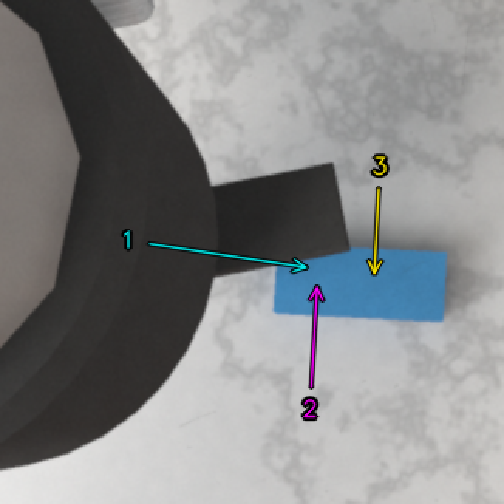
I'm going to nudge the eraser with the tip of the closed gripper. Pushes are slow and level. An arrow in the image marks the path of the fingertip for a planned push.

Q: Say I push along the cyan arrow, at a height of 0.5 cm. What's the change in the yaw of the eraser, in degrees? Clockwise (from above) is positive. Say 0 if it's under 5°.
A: 0
